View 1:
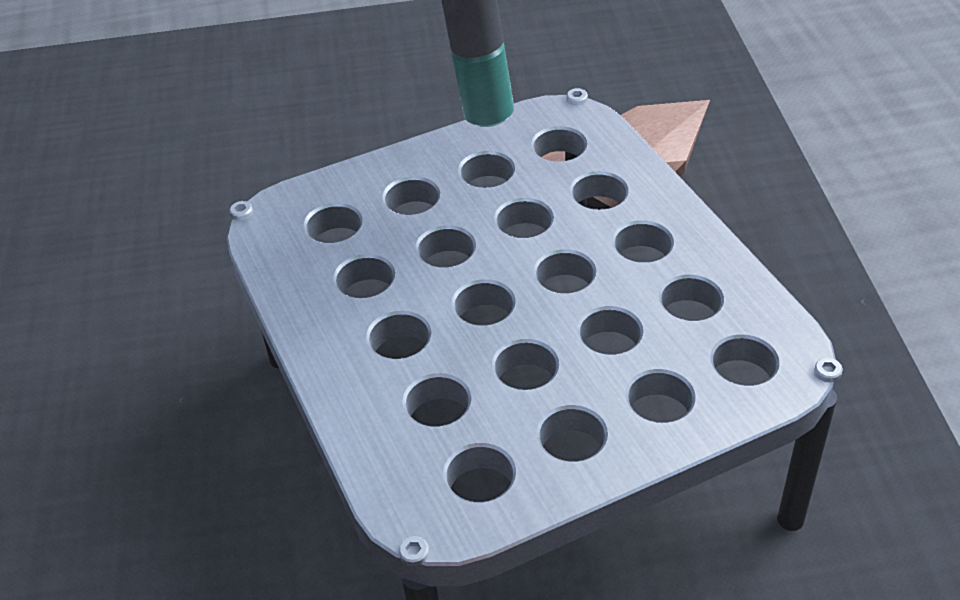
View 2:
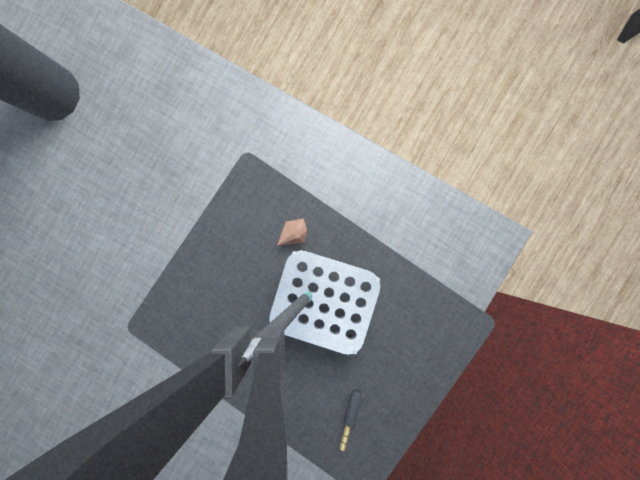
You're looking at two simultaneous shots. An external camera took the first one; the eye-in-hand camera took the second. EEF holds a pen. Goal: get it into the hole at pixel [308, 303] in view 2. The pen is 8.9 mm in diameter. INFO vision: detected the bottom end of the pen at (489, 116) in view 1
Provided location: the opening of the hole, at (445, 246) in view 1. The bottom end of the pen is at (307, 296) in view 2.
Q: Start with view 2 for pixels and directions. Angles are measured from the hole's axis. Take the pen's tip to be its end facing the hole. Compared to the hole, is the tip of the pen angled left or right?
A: Right.

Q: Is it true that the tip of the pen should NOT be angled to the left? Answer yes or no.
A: no

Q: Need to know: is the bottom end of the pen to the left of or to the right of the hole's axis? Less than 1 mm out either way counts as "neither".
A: neither

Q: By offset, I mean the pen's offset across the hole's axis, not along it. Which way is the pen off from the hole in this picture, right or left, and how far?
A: Right, 0.7 mm

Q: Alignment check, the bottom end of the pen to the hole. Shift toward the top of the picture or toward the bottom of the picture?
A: Down

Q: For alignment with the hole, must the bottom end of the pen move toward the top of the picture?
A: No

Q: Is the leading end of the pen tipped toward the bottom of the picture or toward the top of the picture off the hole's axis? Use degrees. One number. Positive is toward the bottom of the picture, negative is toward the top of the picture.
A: 0

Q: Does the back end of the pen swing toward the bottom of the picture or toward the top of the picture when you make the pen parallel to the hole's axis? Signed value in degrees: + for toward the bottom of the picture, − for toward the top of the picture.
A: 0
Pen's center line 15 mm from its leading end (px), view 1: (476, 39)
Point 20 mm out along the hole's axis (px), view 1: (437, 161)
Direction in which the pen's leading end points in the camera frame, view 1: [0.16, 0.75, 0.64]
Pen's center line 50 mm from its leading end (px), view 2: (294, 309)
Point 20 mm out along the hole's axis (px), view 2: (307, 308)
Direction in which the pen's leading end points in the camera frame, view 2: [0.18, -0.01, 0.98]
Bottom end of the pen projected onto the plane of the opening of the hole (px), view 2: (308, 291)
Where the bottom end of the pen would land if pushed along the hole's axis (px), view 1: (495, 216)
